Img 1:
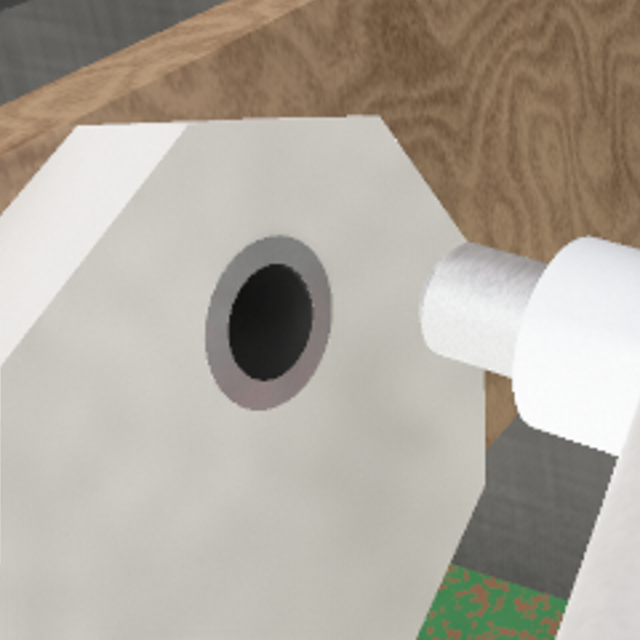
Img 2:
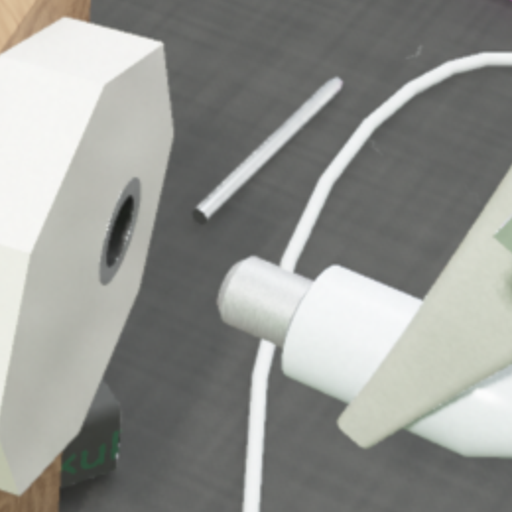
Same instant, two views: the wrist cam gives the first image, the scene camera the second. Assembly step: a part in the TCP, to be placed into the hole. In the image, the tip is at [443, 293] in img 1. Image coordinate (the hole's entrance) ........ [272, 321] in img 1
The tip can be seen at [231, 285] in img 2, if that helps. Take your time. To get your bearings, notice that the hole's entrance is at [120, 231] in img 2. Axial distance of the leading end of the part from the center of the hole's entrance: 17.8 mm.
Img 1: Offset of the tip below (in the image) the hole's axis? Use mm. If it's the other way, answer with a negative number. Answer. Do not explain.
-3.7

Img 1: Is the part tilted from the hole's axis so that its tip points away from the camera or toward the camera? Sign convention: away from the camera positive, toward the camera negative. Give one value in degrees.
-4.6

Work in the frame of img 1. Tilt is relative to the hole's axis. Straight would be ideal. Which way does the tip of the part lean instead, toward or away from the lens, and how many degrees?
Toward the lens, 4.6°

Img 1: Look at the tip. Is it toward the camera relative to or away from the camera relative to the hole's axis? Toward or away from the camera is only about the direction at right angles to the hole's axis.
Away

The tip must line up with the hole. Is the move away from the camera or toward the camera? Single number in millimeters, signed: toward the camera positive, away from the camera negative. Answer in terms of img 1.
3.8

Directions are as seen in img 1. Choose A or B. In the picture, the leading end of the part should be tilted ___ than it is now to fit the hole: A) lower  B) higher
A

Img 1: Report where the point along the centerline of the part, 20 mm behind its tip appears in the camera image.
[624, 348]

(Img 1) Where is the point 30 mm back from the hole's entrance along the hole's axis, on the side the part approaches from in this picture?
[523, 340]

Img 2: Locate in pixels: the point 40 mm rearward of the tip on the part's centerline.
[475, 392]

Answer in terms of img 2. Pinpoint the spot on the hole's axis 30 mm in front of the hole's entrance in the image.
[311, 288]

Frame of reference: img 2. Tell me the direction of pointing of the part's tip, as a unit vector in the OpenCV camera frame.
[-0.79, -0.42, 0.45]

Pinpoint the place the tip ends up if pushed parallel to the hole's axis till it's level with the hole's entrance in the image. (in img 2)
[120, 252]

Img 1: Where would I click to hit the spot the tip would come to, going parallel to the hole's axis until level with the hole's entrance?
[304, 286]

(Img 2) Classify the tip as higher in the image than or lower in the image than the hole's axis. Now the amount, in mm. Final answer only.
Lower, 3.1 mm

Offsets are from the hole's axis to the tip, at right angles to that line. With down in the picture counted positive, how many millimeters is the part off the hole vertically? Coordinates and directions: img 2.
3.1 mm
